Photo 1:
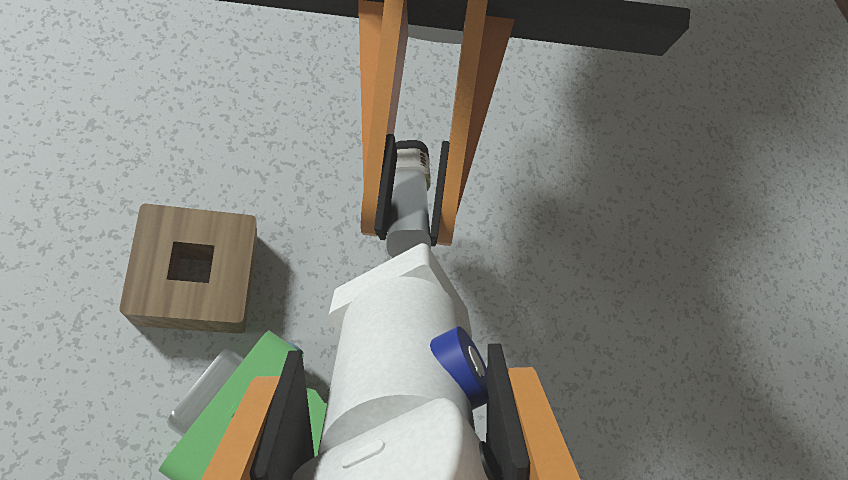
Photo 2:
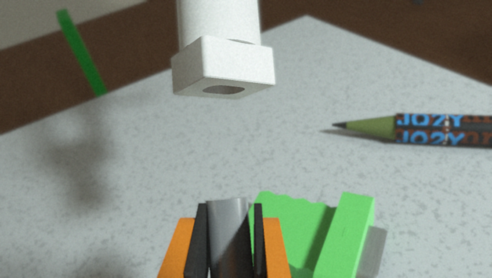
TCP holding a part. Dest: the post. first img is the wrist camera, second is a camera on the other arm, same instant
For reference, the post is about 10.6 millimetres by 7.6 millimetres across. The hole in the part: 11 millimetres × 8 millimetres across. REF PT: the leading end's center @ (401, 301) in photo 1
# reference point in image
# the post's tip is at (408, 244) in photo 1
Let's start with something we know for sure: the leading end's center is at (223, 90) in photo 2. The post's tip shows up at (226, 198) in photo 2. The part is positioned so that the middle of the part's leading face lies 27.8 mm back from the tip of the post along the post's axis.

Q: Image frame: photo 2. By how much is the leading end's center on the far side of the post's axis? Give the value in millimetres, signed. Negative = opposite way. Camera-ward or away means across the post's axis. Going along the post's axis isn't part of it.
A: 0.2
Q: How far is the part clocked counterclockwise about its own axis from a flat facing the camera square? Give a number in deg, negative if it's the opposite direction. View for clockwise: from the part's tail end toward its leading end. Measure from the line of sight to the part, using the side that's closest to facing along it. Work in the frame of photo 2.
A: 34
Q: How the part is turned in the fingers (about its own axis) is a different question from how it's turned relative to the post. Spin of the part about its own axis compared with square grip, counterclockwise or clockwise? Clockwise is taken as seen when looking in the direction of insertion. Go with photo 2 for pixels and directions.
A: counterclockwise
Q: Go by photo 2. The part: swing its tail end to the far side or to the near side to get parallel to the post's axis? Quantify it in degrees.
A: 0°
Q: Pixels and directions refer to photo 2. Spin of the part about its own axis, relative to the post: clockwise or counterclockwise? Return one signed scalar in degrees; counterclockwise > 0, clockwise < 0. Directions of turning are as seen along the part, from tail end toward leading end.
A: 28
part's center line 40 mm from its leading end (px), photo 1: (398, 440)
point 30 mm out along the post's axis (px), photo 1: (408, 306)
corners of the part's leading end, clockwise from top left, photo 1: (331, 290), (425, 240), (470, 312), (379, 358)
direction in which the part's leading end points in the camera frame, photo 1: [-0.02, -0.39, 0.92]
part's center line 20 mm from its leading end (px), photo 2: (218, 16)
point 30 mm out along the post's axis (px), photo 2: (217, 82)
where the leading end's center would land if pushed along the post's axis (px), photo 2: (231, 198)
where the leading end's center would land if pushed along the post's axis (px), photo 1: (402, 245)
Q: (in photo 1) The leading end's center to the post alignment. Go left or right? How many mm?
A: right, 1.4 mm
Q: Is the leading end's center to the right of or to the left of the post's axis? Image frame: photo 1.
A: left
